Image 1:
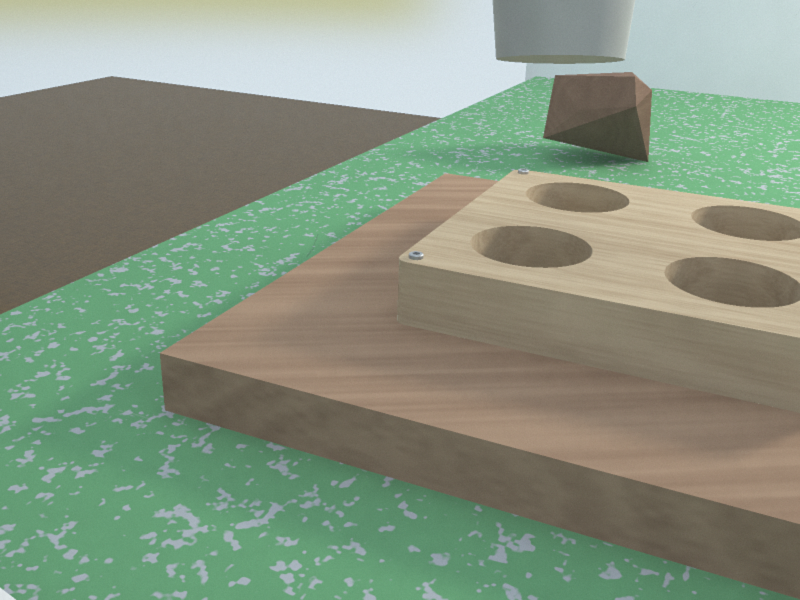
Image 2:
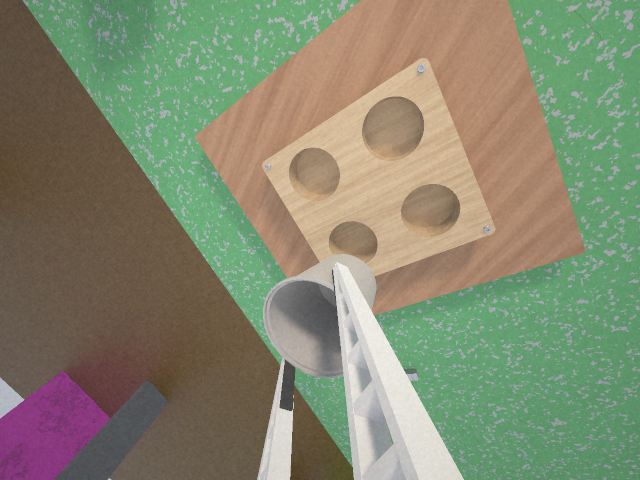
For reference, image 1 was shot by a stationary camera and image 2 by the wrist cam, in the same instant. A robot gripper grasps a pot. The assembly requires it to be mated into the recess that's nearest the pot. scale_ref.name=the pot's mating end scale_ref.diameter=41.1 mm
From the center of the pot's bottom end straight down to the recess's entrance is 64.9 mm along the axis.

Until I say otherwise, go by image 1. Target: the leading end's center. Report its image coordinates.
(559, 59)
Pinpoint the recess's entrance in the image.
(530, 245)
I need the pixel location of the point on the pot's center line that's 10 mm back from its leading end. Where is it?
(561, 27)
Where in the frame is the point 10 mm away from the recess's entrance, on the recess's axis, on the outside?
(533, 218)
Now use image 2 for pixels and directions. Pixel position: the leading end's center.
(345, 283)
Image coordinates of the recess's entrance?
(352, 244)
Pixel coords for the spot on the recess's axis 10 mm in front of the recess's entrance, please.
(351, 249)
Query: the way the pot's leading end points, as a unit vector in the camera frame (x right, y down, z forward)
[0.40, -0.27, 0.88]
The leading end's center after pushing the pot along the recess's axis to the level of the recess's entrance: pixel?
(356, 243)
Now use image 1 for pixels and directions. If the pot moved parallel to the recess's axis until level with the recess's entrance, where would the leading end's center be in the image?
(540, 247)
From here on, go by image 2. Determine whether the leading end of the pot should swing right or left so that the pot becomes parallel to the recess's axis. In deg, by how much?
11 degrees left
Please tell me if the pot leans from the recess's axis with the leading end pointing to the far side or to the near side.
Far side
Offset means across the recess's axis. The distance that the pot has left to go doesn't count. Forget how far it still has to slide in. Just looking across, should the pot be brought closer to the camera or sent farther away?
farther away
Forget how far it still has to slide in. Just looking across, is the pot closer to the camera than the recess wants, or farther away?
closer
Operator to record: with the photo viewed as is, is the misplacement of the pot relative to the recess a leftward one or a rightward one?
Rightward
